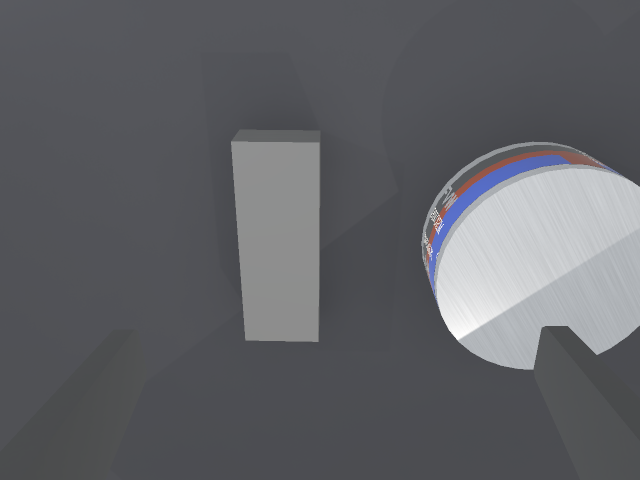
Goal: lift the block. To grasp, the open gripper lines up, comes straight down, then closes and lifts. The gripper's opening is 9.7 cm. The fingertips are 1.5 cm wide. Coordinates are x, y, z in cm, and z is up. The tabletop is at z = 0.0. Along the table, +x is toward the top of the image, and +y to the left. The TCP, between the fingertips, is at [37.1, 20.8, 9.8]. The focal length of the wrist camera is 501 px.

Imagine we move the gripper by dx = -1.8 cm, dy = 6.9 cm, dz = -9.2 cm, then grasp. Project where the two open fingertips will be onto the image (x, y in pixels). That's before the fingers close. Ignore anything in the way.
[62, 248] and [285, 245]

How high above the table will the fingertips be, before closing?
0.7 cm

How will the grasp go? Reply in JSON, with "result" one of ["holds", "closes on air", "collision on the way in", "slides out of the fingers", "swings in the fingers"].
{"result": "collision on the way in"}
